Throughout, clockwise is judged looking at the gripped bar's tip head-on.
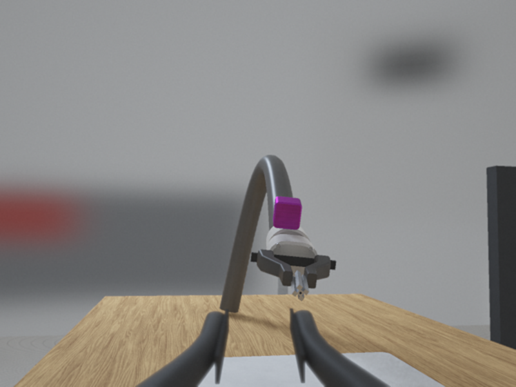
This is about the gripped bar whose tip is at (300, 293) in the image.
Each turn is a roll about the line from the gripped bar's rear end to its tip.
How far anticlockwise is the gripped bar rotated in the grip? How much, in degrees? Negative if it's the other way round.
-30.5
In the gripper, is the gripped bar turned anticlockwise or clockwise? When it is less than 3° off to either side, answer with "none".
Clockwise
